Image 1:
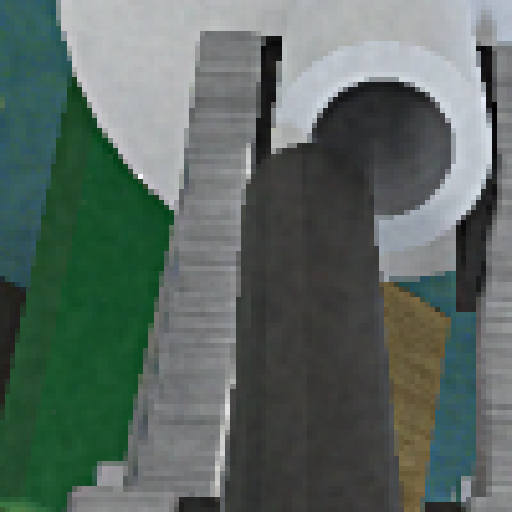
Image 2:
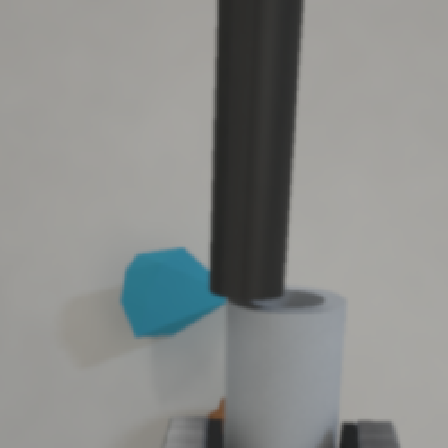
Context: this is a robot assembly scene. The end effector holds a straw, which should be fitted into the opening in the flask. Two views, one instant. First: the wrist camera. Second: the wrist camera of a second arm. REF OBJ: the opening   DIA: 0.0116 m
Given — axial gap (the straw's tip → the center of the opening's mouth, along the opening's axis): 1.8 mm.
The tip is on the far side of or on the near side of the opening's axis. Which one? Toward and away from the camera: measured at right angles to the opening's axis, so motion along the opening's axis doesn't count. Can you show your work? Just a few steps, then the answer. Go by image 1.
Image 1: tip at (307, 206), opening at (381, 149)
Image 2: tip at (246, 291), opening at (286, 298)
Let g be the gap along the axis, d the offset away from image 1's camera, and s the offset to the right in image 1
s ≈ -5.8 mm
In image 1 it looks 4.3 mm out along the axis: 0.33 g + 0.94 d + 0.05 s = 4.3
In image 2 it looks 0.7 mm out along the axis: 0.97 g - 0.23 d + 0.01 s = 0.7
Solving: g = 1.8 mm, d = 4.3 mm
So: far side
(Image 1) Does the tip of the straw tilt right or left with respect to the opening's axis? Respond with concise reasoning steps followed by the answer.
Tip at (307, 206)
30 mm back along its center line: (311, 366)
If it were straight, that would be at (298, 363)
The difference has a component of 12.9 px right
At about 14.87 px/mm, that's 12.9 / 14.87 = 0.9 mm
Its back end leans asin(0.9 / 30) = 2° that way, so its tip points left
So: left
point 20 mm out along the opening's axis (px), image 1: (384, 241)
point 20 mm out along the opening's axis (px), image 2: (291, 153)
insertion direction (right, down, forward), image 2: [-0.03, 0.93, 0.36]
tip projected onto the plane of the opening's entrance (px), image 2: (246, 304)
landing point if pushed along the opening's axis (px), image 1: (308, 198)
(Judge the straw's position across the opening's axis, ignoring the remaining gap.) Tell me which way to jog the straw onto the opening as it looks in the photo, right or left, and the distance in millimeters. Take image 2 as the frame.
Right, 5.7 millimeters
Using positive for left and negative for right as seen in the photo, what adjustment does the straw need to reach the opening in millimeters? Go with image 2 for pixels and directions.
-5.7 mm
